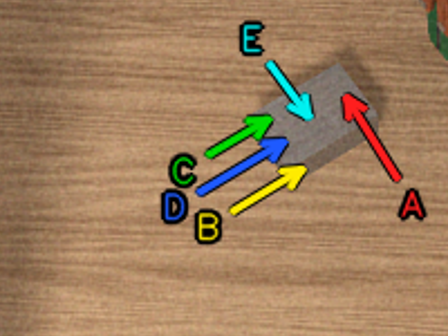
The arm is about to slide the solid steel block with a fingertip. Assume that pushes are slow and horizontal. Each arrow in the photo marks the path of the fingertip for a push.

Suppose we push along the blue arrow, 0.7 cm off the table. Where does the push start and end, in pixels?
From [200, 192] to [283, 142]

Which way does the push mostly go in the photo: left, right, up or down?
right

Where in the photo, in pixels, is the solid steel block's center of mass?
[314, 123]

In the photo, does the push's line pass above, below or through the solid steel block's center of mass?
Through it

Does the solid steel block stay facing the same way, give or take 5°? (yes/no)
yes
